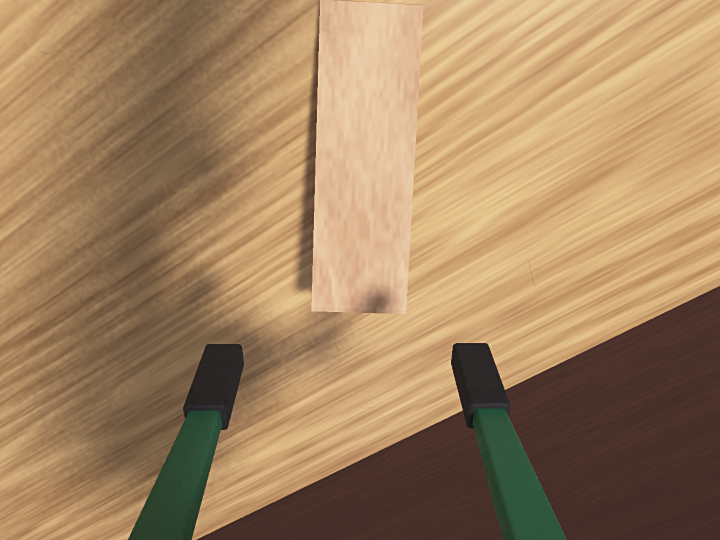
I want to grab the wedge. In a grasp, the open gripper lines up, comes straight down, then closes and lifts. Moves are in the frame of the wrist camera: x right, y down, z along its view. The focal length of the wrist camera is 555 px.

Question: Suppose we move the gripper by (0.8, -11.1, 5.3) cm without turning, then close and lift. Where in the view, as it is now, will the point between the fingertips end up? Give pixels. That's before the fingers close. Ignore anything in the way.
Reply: (372, 28)

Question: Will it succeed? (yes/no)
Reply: no

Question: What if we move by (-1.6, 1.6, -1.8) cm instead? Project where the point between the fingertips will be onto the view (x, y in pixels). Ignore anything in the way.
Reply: (279, 432)

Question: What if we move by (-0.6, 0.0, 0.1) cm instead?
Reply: (324, 352)

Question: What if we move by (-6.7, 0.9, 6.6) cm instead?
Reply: (179, 351)

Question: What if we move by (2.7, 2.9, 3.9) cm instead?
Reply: (430, 422)
